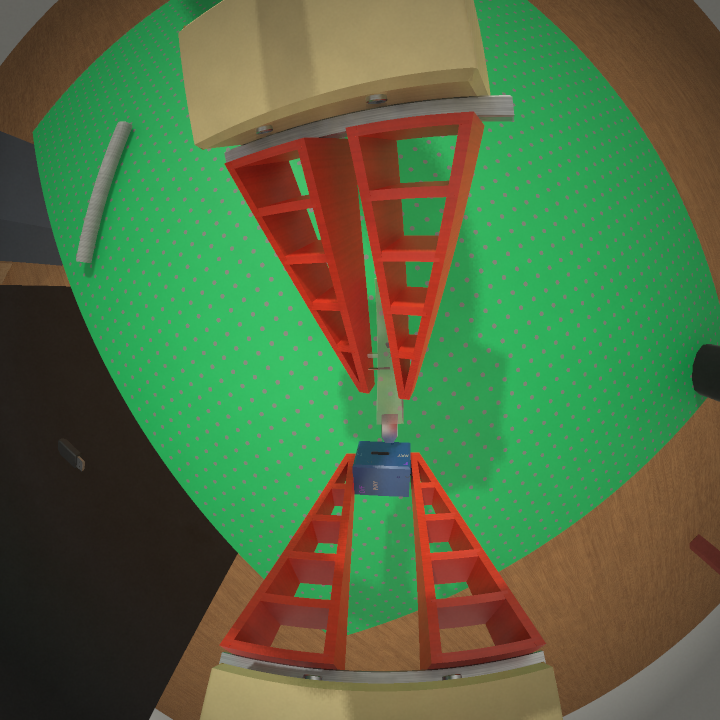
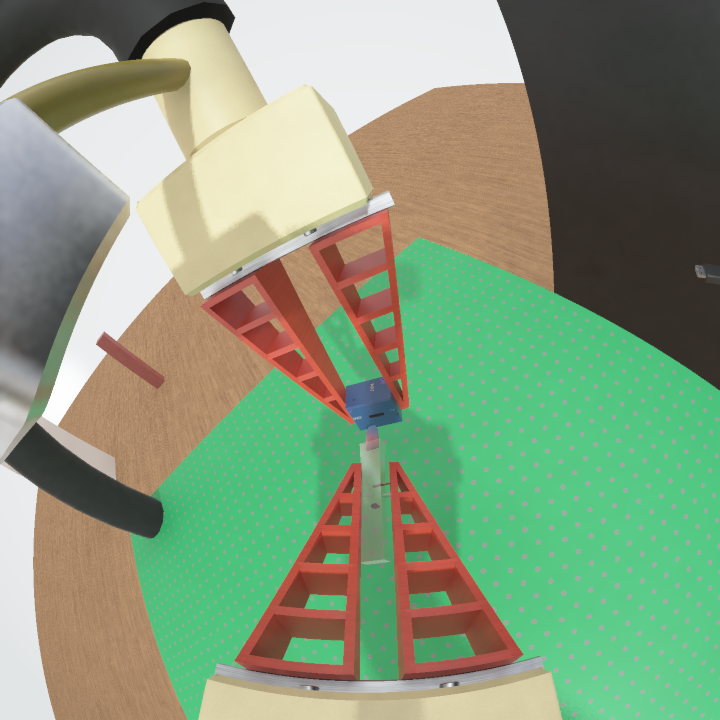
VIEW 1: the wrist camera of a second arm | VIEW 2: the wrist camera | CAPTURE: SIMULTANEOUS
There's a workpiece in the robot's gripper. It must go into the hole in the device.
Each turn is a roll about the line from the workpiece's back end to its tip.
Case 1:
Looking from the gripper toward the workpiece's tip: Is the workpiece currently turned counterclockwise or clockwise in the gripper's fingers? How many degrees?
26 degrees counterclockwise
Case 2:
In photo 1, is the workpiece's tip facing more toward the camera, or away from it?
away
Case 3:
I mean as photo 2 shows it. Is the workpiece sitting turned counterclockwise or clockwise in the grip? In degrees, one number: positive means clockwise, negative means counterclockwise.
-26
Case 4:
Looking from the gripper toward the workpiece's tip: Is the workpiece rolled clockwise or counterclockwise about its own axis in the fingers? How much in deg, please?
26 degrees counterclockwise
